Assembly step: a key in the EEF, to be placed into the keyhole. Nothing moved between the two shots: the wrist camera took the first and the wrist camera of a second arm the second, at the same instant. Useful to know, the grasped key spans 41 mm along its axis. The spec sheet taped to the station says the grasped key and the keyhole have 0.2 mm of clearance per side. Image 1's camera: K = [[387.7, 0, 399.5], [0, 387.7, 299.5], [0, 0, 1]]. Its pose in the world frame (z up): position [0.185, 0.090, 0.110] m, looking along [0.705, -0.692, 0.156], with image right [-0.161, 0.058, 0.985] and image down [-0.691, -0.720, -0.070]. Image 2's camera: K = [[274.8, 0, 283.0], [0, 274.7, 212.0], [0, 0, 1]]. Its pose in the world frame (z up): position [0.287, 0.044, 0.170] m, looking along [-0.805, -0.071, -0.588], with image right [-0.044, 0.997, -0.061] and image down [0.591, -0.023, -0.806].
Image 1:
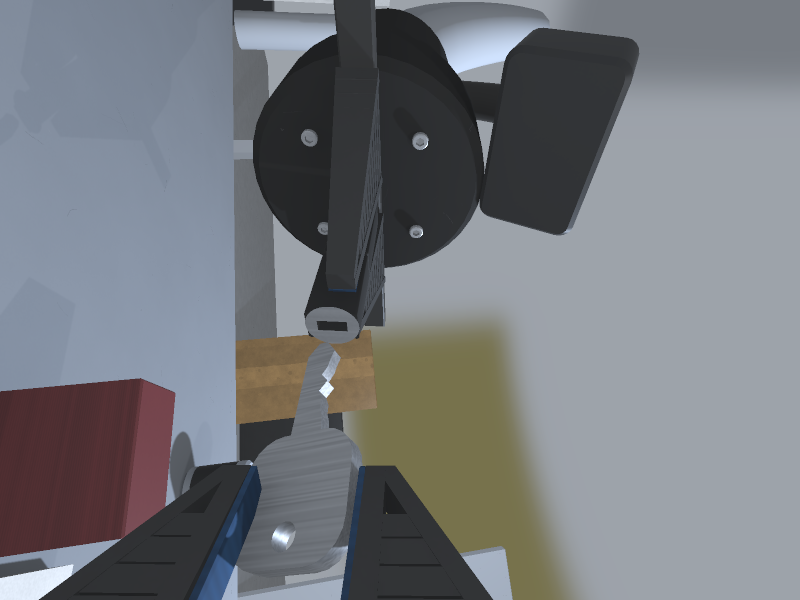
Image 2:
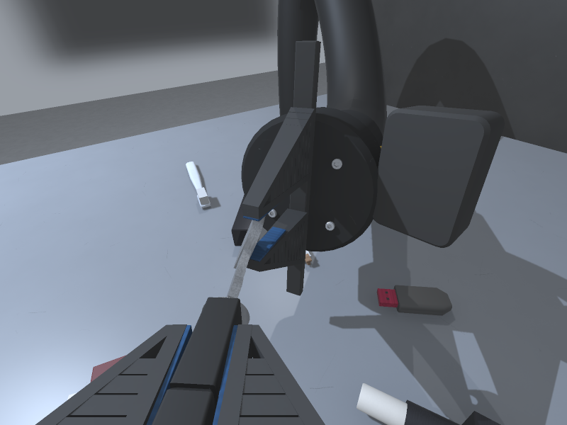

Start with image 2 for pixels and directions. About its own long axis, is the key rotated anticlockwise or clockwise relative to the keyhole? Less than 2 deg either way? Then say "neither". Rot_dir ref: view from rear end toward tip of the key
anticlockwise
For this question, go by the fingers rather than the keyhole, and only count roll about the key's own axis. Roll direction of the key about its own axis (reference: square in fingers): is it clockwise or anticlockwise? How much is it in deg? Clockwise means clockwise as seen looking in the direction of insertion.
22 deg anticlockwise
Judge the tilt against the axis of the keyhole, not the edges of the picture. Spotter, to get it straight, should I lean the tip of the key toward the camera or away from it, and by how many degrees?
Toward the camera, 2°
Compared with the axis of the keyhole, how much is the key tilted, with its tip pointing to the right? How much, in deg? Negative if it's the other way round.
+1
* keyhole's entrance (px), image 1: x=332, y=326
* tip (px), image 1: x=327, y=346
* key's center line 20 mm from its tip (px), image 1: x=310, y=432
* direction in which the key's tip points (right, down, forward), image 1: [0.01, -0.69, 0.72]
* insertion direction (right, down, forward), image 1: [0.05, -0.69, 0.72]
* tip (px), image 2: x=231, y=299
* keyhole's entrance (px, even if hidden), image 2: x=225, y=316
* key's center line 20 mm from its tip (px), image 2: x=244, y=256
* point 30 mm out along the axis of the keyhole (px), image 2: x=246, y=252
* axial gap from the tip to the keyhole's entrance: 6.2 mm
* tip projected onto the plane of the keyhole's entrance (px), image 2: x=226, y=316
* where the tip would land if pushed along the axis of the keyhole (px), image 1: x=332, y=325
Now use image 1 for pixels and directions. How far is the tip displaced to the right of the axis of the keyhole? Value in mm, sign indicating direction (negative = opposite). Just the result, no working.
-0.1
